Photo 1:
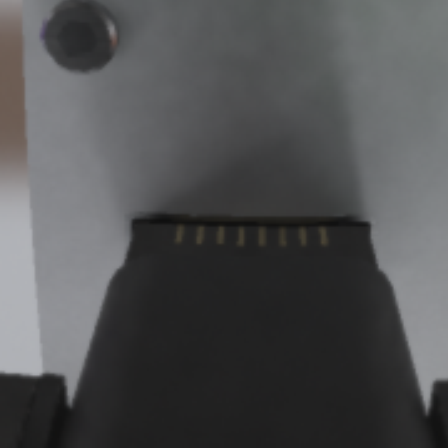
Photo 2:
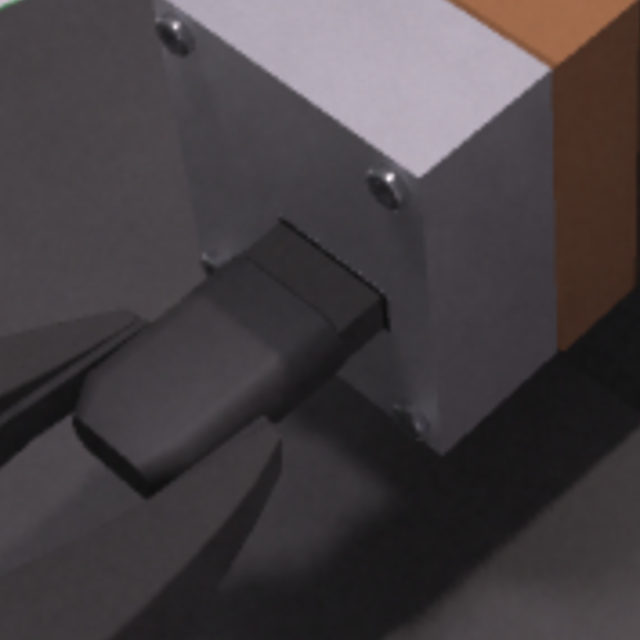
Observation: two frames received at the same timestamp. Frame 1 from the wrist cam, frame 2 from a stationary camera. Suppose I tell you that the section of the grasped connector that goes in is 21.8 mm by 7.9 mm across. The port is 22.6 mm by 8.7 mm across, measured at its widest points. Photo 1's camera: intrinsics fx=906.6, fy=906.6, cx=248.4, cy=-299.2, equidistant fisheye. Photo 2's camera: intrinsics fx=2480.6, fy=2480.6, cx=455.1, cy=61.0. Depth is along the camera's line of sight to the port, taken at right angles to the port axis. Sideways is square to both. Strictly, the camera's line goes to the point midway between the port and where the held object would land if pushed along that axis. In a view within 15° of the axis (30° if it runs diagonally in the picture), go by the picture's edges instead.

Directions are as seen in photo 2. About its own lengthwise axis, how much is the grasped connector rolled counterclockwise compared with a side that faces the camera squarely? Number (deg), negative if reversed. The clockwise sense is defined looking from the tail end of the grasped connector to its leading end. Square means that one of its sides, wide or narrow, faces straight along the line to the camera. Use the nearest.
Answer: 32
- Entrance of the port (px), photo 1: (250, 259)
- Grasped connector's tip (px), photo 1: (251, 260)
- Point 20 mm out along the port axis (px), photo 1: (248, 381)
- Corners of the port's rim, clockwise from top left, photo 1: (130, 217), (371, 220), (367, 294), (132, 291)
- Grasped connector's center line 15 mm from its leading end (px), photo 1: (249, 347)
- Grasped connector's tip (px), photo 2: (332, 273)
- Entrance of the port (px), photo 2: (333, 273)
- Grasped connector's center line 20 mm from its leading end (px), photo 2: (236, 353)
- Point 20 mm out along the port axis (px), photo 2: (237, 353)
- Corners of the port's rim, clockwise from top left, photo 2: (280, 217), (384, 295), (388, 330), (285, 252)
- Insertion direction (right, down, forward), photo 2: [0.69, -0.55, 0.47]
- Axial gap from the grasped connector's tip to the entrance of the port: 0 mm
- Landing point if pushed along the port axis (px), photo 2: (333, 273)
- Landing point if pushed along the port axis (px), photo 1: (251, 259)
